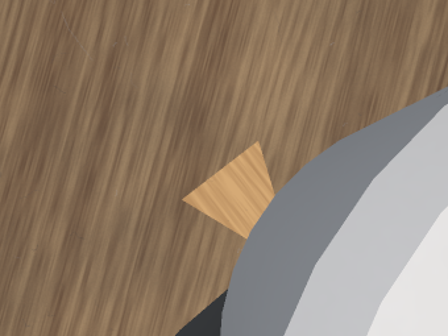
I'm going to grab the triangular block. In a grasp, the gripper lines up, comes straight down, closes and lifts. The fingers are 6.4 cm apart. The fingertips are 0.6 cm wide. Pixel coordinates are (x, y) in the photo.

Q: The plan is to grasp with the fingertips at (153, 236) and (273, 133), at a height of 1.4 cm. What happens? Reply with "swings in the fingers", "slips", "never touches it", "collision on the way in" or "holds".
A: holds
